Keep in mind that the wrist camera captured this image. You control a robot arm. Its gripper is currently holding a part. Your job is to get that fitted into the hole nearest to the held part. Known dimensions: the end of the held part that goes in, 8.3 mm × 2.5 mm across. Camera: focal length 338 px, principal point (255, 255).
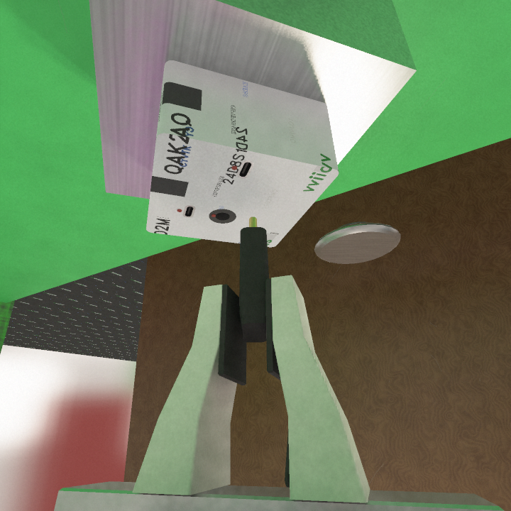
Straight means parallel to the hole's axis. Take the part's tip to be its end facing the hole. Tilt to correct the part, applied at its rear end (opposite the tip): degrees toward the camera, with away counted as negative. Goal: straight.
-15°

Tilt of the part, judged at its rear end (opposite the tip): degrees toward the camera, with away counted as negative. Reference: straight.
15°

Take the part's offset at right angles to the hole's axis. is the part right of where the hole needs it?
yes

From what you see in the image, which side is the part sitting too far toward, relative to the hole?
The right

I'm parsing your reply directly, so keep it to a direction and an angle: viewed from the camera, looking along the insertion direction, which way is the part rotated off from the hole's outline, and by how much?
counterclockwise 18°

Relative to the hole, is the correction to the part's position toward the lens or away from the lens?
Away from the lens

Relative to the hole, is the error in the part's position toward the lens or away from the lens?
Toward the lens

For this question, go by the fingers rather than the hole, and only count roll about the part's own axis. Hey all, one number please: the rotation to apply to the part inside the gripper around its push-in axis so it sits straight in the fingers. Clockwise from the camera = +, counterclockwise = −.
-18°

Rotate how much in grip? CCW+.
+18°

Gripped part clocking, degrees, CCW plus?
-18°
